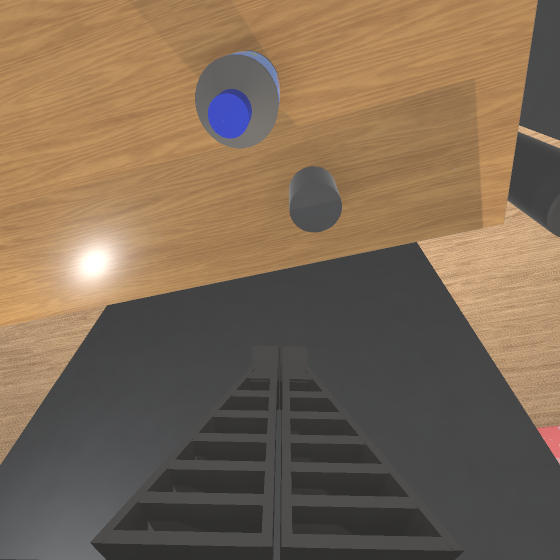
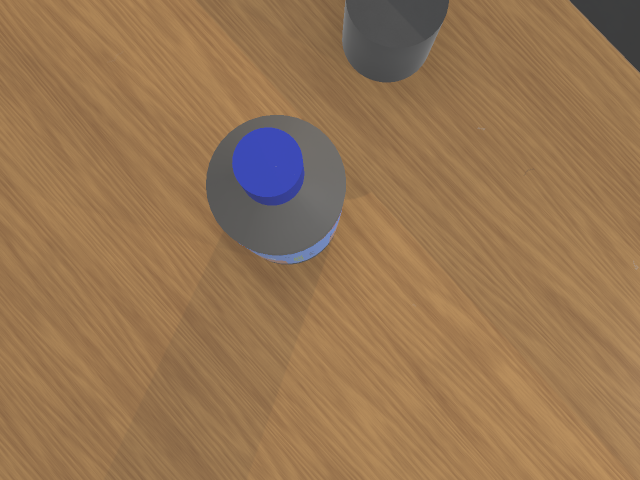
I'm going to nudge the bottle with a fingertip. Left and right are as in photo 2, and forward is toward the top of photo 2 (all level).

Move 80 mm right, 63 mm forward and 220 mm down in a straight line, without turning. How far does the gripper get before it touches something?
All the way
